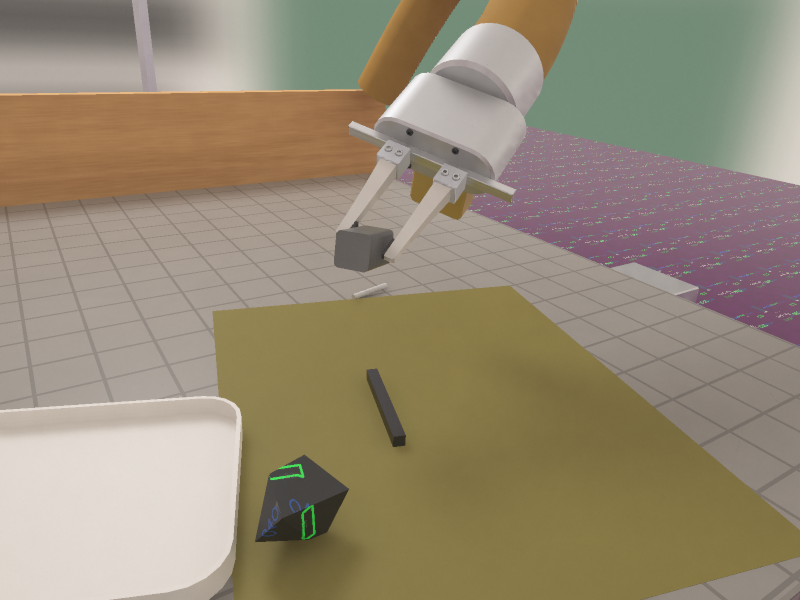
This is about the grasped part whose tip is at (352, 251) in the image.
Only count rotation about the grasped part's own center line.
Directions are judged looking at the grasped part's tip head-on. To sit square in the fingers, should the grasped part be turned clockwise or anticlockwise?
Clockwise
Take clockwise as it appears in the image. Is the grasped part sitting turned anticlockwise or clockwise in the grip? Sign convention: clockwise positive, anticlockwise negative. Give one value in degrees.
-15
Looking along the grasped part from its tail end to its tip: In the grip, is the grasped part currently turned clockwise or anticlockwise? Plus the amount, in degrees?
15 deg clockwise
